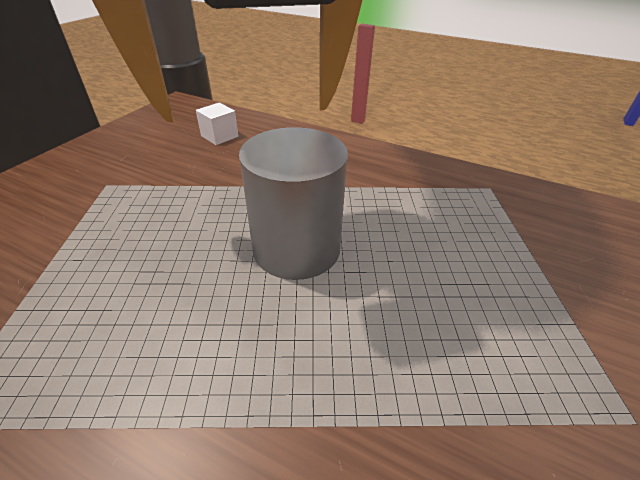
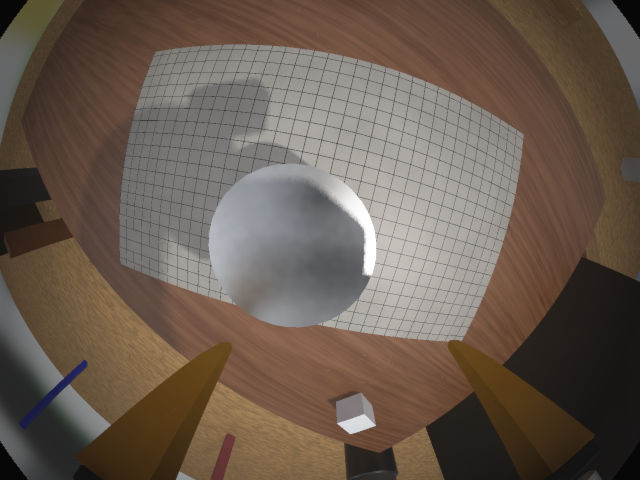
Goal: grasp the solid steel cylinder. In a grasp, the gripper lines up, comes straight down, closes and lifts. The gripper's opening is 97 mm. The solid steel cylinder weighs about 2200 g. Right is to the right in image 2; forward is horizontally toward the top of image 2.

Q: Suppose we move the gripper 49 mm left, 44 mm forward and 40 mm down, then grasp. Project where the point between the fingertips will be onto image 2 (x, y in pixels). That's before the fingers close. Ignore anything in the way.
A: [247, 229]

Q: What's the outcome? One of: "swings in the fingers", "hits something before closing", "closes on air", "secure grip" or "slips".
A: hits something before closing

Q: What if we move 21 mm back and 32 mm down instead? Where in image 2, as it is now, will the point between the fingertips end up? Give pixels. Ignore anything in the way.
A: [338, 344]
